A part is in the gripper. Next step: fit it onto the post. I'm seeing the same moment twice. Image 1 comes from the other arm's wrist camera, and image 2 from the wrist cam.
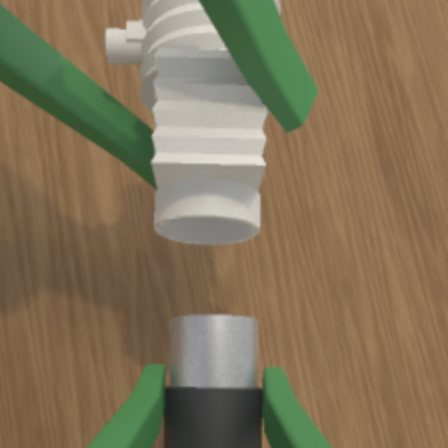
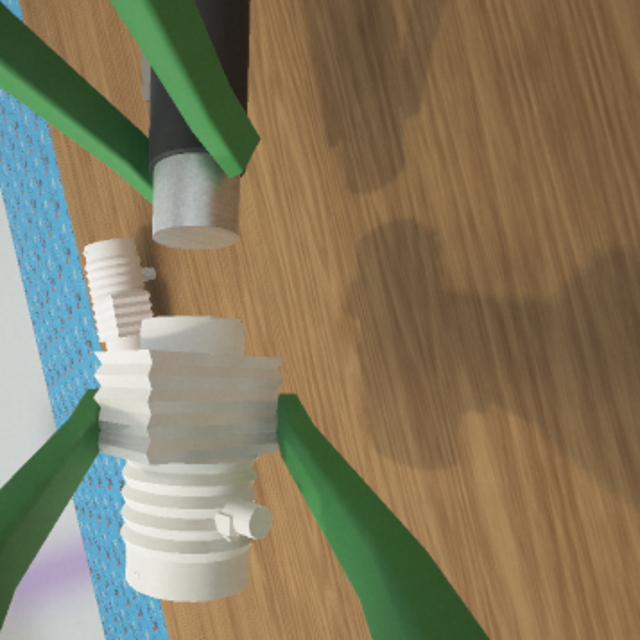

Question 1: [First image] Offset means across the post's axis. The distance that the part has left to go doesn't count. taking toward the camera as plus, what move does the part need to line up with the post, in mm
-2 mm
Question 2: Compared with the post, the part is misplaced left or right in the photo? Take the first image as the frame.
Left
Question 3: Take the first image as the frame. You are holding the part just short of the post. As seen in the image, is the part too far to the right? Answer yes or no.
No
